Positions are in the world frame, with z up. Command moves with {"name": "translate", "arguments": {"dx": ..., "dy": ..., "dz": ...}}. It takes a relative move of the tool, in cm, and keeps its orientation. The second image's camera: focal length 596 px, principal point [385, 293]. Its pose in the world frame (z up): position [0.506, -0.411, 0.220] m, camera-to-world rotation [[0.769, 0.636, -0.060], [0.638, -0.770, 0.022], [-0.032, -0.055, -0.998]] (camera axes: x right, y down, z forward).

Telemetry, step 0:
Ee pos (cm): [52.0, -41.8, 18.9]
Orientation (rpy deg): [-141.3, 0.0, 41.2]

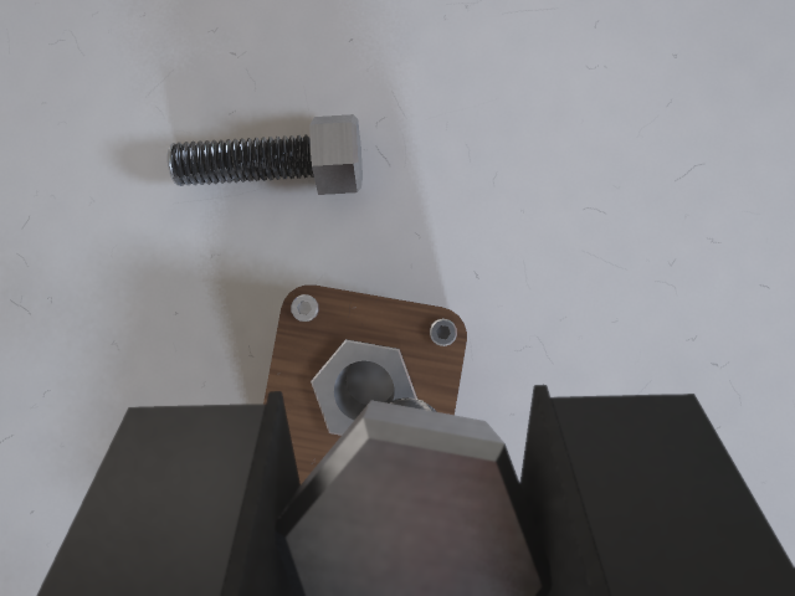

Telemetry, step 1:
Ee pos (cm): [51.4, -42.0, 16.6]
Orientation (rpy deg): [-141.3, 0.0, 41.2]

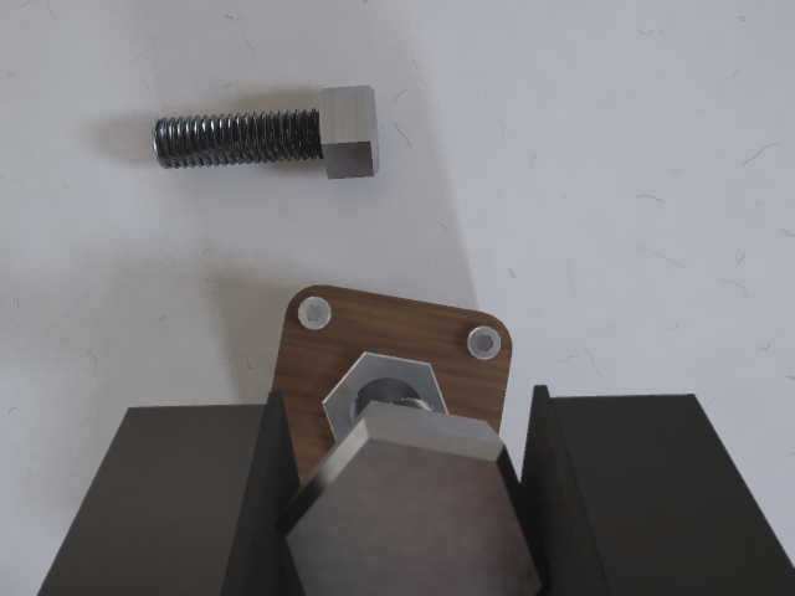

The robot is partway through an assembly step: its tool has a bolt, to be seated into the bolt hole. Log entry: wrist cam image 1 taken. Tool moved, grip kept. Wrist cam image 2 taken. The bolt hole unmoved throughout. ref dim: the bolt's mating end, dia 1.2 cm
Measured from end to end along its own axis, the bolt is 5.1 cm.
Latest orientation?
[-141.3, 0.0, 41.2]
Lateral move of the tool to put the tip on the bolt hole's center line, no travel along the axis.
{"name": "translate", "arguments": {"dx": -0.4, "dy": -0.1, "dz": 0.0}}
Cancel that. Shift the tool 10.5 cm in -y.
{"name": "translate", "arguments": {"dx": 0.0, "dy": -10.5, "dz": 0.0}}
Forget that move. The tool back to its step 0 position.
{"name": "translate", "arguments": {"dx": 0.6, "dy": 0.2, "dz": 2.3}}
